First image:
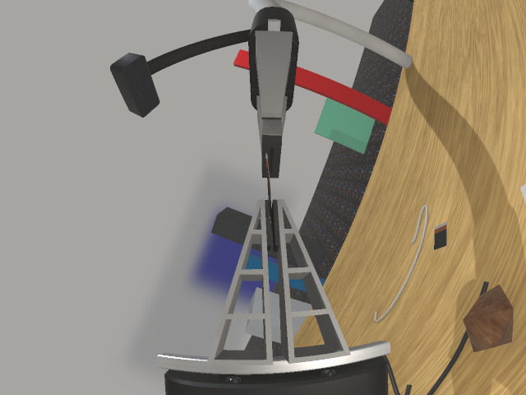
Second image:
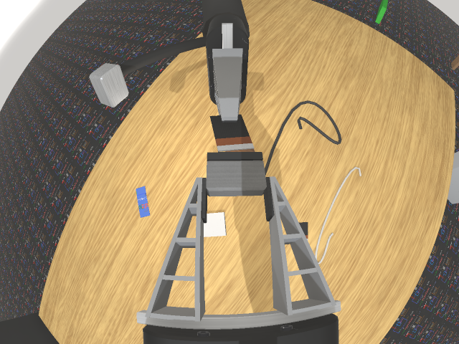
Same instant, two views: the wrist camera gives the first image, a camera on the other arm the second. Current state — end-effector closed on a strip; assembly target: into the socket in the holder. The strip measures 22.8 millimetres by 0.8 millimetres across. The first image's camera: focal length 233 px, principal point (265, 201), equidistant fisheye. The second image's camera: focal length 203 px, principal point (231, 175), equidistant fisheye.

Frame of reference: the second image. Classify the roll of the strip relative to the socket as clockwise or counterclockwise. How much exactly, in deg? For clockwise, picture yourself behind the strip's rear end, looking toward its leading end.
counterclockwise, 5 degrees
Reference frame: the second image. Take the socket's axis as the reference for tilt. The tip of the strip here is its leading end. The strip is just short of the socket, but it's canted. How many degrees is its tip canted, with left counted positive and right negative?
-11°
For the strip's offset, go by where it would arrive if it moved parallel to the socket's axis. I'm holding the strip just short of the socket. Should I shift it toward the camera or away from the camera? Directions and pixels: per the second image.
I should shift it away from the camera.
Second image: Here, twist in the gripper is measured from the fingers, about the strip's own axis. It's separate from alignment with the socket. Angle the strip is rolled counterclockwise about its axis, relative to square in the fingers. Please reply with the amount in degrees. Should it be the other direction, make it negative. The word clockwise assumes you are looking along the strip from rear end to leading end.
7
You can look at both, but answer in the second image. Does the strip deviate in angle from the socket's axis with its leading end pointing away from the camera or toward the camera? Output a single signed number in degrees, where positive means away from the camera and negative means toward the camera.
-3
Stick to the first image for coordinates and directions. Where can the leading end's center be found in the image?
(268, 169)
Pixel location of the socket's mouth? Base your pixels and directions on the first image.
(270, 161)
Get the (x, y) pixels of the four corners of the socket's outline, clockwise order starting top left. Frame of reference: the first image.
(270, 147), (273, 147), (271, 174), (269, 173)
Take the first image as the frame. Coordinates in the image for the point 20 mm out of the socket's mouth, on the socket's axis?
(270, 192)
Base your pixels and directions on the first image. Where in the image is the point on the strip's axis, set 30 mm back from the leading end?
(270, 213)
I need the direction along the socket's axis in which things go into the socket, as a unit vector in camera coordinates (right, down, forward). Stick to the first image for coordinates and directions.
[0.04, -0.88, 0.47]
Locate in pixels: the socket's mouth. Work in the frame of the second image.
(234, 156)
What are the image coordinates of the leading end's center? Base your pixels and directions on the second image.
(236, 149)
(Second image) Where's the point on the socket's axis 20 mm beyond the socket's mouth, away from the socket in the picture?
(233, 131)
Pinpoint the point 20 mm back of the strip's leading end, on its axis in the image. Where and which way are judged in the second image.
(229, 127)
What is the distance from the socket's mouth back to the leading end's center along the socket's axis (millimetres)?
4.2 mm
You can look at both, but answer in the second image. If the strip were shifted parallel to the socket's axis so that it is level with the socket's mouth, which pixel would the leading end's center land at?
(236, 155)
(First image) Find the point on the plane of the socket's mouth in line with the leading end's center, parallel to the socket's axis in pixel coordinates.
(268, 163)
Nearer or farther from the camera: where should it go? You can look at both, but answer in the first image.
nearer
